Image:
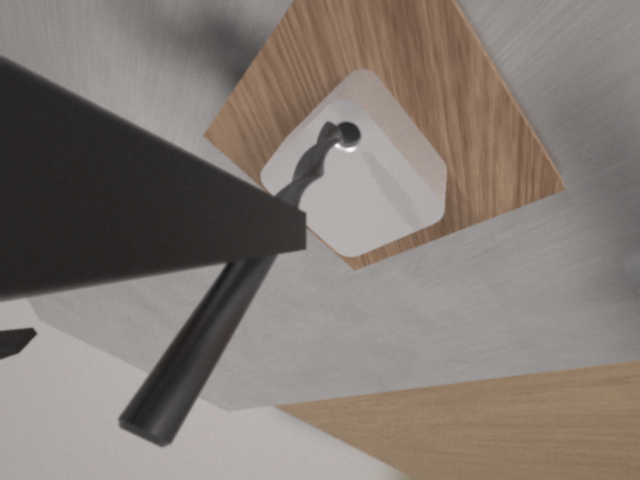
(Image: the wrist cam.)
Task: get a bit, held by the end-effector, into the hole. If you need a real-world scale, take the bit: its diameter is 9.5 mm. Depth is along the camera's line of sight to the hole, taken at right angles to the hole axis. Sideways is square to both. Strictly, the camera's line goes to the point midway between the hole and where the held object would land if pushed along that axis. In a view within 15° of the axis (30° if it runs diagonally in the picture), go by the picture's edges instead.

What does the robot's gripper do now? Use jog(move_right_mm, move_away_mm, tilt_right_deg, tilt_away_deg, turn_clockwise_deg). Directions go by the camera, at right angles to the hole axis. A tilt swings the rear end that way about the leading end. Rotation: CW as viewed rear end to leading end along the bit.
jog(5.2, 6.0, 2, 0, 0)
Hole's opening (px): (346, 136)
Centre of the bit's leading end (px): (334, 131)
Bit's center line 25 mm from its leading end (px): (312, 165)
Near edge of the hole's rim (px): (352, 125)
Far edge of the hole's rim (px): (340, 147)
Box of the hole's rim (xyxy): [333, 123, 360, 149]
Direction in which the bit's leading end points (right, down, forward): [0.33, -0.70, 0.64]
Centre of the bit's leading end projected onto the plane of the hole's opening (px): (341, 118)
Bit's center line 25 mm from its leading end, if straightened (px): (314, 167)
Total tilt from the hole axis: 2°
